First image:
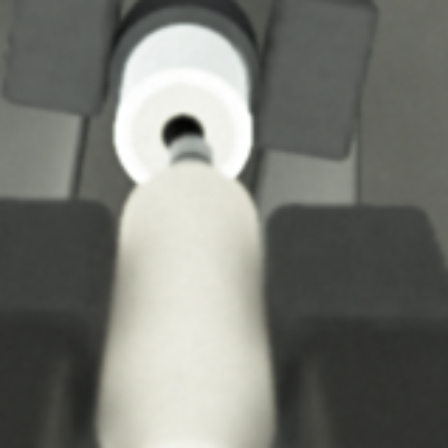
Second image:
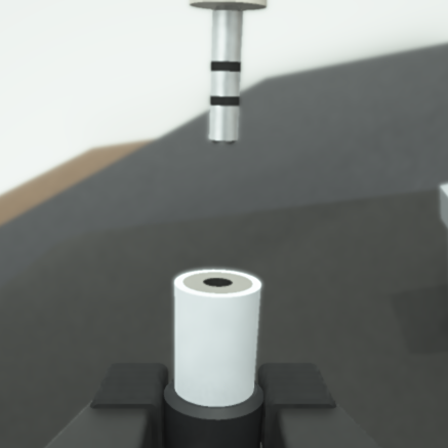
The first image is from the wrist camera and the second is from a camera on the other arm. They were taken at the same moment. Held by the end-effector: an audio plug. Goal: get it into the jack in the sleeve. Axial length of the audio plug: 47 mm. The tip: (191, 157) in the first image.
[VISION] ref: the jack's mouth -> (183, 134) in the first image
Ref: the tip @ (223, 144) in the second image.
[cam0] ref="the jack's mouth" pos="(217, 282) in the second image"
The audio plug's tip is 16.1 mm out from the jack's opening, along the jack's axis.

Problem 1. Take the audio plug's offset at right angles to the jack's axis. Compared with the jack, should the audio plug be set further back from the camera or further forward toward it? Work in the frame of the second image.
Further forward
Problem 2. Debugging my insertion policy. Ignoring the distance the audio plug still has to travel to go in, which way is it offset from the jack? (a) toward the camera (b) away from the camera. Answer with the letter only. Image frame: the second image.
b
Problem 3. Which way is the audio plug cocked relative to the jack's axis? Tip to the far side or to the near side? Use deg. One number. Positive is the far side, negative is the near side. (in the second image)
0.0
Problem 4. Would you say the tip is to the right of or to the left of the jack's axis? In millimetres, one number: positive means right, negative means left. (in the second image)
0
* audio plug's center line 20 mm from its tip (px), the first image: (189, 263)
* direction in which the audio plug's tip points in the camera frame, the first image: [0.00, -0.37, 0.93]
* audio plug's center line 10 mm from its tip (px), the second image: (226, 48)
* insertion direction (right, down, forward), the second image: [-0.03, 0.89, 0.45]
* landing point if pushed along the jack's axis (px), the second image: (218, 274)
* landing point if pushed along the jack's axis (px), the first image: (192, 94)
